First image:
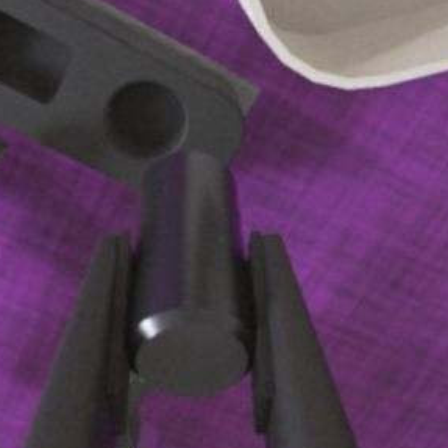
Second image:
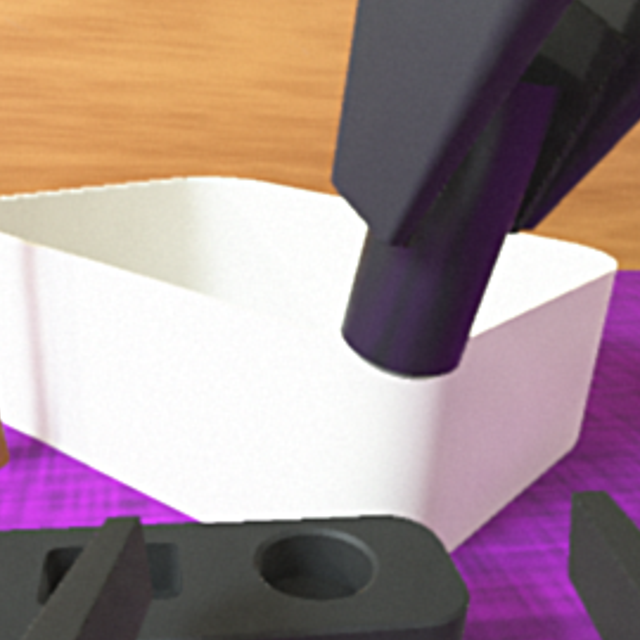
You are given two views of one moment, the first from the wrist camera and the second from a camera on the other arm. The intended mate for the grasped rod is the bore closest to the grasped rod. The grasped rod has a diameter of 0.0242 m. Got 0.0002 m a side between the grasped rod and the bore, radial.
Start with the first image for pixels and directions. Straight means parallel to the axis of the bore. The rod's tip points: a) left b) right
a

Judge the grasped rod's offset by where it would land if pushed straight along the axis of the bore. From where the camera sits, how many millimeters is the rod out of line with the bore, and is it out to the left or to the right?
13.7 mm, to the right

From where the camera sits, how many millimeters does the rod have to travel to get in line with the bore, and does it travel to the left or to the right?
13.7 mm, to the left

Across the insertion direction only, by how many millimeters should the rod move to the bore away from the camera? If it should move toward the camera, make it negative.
-2.0 mm

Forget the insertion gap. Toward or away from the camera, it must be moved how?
Toward the camera

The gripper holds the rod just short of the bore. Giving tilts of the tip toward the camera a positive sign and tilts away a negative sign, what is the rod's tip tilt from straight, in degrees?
+13.1°
